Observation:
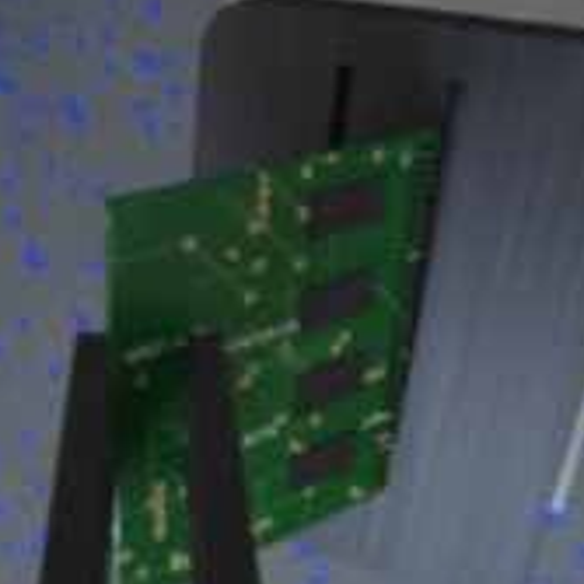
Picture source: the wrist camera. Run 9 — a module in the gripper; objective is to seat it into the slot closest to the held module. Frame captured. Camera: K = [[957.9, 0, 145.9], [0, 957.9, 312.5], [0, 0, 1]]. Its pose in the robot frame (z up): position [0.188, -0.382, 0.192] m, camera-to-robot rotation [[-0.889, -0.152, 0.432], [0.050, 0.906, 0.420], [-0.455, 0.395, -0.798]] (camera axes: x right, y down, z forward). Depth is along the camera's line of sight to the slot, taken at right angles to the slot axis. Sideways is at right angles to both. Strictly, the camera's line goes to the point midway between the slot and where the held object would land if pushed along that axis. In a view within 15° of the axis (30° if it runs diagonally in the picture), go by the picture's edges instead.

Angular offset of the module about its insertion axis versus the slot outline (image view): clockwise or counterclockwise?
counterclockwise
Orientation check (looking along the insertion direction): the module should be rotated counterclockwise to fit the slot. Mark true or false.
False
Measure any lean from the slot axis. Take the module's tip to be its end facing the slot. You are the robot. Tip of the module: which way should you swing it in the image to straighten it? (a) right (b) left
b
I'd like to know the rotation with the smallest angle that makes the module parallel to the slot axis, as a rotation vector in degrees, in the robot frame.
[-2, -29, 0]
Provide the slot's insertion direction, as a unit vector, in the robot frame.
[0.00, 0.00, -1.00]
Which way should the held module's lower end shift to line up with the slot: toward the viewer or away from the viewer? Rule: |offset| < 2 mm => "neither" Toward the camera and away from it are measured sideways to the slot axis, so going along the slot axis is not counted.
Toward
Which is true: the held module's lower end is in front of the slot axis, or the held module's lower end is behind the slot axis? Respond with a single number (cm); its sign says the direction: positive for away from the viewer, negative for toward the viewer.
0.56
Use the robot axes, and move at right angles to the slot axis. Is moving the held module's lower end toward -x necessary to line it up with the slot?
Yes
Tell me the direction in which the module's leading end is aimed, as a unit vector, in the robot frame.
[-0.49, 0.03, -0.87]
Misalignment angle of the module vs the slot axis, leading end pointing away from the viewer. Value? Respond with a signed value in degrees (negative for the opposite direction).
-11.1
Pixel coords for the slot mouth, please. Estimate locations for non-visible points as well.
(419, 282)
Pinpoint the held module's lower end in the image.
(405, 325)
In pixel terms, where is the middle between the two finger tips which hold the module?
(149, 407)
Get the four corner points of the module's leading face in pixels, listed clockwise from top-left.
(426, 135), (435, 138), (388, 485), (381, 480)
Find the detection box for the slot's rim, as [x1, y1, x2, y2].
[382, 87, 464, 444]
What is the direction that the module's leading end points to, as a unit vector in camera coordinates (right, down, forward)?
[0.83, -0.25, 0.50]
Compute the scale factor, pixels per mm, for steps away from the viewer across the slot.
5.8
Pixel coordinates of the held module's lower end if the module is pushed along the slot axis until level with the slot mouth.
(412, 314)
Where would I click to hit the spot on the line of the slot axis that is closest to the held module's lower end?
(413, 292)
